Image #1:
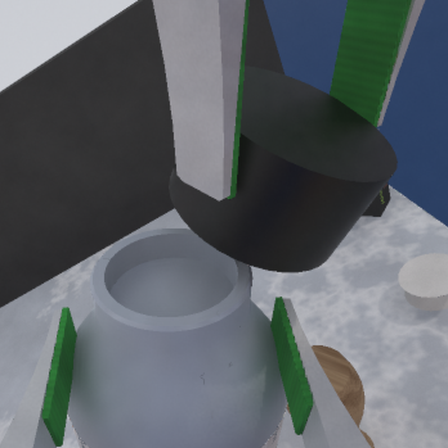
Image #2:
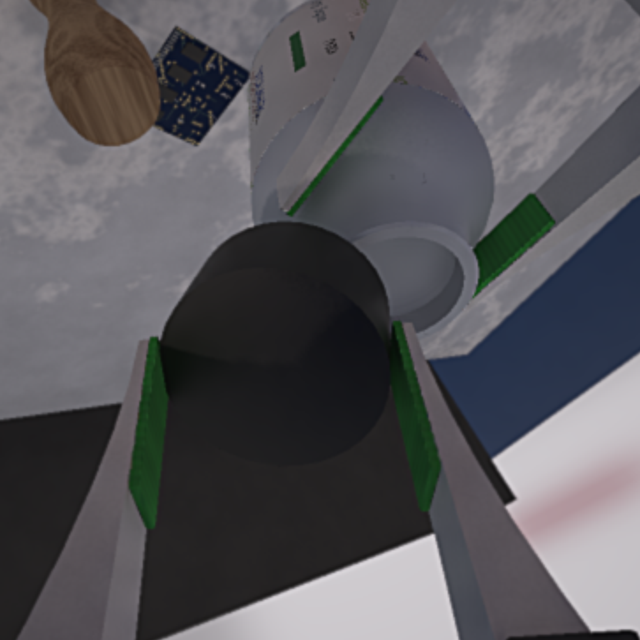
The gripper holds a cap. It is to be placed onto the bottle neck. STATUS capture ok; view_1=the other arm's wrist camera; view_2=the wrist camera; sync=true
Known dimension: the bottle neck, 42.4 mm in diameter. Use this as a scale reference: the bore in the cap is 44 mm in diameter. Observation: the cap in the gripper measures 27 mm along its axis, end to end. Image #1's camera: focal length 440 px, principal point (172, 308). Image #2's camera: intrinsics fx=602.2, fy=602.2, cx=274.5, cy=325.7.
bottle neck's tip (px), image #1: (170, 270)
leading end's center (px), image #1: (252, 209)
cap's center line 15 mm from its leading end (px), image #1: (278, 161)
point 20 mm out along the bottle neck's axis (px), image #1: (167, 202)
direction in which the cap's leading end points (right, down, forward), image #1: [-0.29, 0.63, 0.72]
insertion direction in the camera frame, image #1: [0.04, 0.73, 0.68]
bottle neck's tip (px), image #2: (395, 292)
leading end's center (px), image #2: (289, 315)
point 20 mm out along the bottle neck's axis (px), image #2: (411, 349)
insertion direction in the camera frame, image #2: [-0.04, -0.70, 0.71]
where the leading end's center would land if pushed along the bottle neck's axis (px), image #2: (287, 293)
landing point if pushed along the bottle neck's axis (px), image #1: (250, 234)
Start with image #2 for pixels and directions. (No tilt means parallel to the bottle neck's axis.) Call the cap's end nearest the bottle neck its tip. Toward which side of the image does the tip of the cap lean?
Right
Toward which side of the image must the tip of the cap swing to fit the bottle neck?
Left
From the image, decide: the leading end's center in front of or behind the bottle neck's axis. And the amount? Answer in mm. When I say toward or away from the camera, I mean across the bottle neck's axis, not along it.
6.6 mm in front
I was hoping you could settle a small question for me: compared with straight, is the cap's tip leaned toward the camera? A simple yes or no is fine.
No
